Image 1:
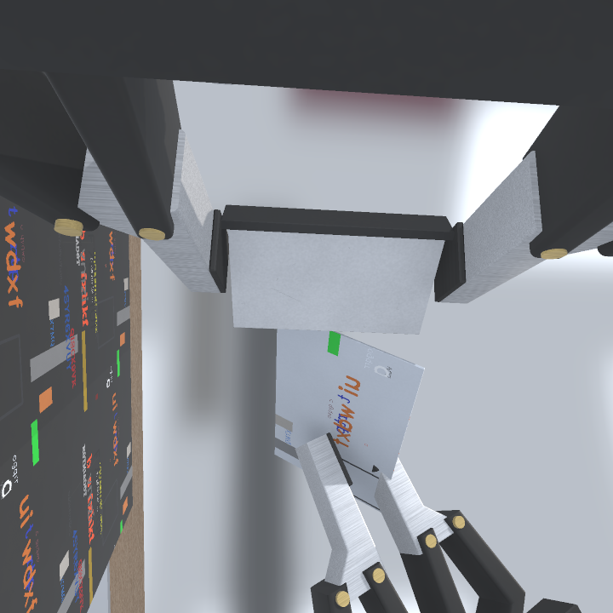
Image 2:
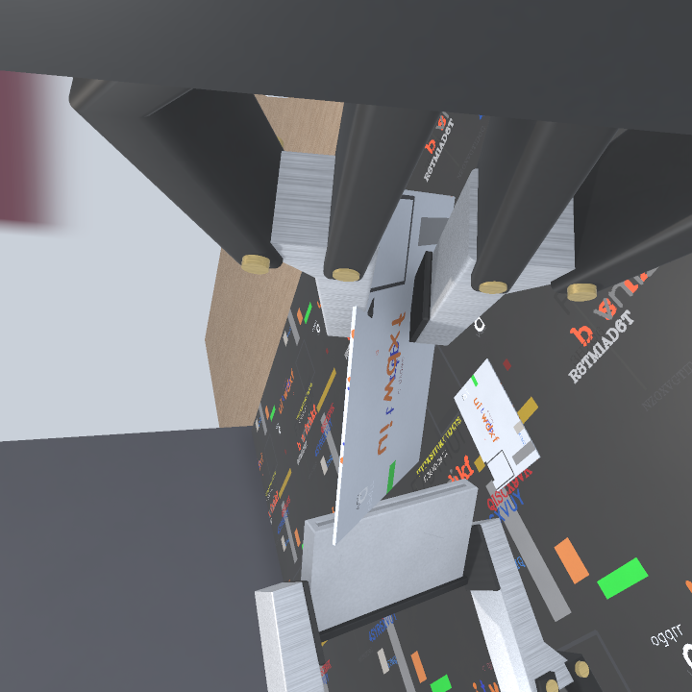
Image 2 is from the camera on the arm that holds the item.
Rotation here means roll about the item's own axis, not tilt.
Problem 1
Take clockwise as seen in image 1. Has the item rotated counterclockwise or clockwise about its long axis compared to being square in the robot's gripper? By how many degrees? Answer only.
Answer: counterclockwise, 30°
